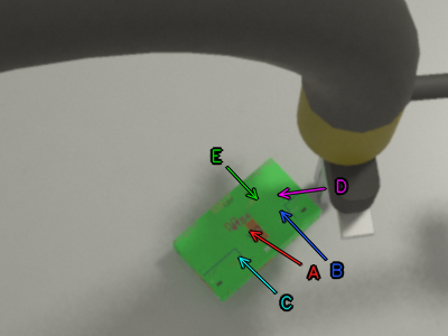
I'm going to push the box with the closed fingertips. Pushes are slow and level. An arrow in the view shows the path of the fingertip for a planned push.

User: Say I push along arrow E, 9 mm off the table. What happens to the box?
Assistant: It slides, and turns clockwise by about 20° (seen from above).
